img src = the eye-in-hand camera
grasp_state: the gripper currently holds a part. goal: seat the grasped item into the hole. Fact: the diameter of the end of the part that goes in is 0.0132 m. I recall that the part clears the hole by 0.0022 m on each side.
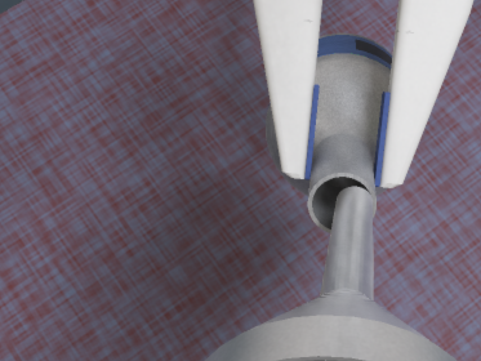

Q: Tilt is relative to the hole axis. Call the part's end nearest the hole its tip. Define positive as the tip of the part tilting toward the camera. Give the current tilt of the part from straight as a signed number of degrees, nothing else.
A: 8
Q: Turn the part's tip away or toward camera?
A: away
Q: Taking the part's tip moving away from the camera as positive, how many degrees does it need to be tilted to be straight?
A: 8°
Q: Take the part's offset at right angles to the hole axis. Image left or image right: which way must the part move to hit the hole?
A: Image left
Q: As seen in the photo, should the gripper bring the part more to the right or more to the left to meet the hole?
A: It should bring it more to the left.
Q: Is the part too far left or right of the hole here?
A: right
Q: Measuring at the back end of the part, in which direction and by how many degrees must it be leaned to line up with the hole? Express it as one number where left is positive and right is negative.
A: -4°
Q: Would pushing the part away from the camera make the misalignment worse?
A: No
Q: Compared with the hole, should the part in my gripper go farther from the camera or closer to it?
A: It should go farther from the camera.
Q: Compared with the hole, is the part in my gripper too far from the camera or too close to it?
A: It's too close to the camera.
